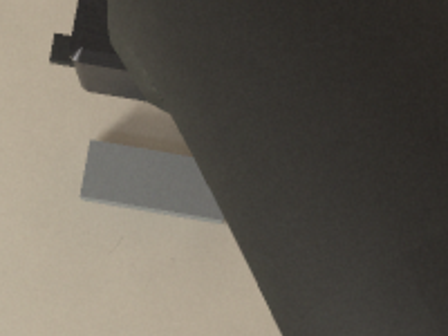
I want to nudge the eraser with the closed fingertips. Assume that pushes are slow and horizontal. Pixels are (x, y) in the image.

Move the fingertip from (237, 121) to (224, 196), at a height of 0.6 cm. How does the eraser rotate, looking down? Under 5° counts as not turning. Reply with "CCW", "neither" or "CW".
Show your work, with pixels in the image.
In the image, it goes mostly down.
The center of mass is at (157, 182).
The push's line passes right of the center of mass.
Pushing down, right of the center of mass, turns it clockwise.
Answer: CW
